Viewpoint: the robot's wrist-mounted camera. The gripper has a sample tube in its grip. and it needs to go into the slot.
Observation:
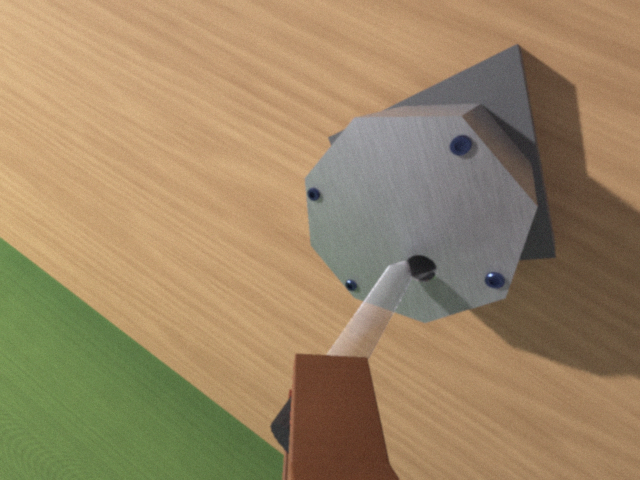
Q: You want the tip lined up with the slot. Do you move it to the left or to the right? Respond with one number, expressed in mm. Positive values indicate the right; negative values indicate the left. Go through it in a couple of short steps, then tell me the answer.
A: Tip at (405, 263), slot at (420, 268)
Gap along the axis ≈ 1.8 mm
Pushed straight in, it lands at (406, 261)
Its miss has a component of 15.8 px to the left
Scale that way ≈ 2.25 px/mm
Offset = 15.8 / 2.25 = 7.0 mm
Final answer: 7.0
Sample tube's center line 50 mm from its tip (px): (360, 337)
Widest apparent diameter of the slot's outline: 32 px
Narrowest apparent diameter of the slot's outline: 24 px
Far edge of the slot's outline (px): (414, 278)
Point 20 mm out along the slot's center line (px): (408, 293)
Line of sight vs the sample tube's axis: 35°
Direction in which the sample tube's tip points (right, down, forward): [0.54, -0.43, 0.72]
